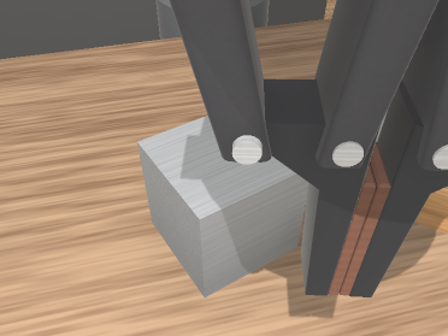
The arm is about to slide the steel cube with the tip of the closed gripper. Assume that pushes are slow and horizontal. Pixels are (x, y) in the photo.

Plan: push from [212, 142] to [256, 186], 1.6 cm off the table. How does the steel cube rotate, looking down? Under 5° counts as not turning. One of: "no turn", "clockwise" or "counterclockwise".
clockwise
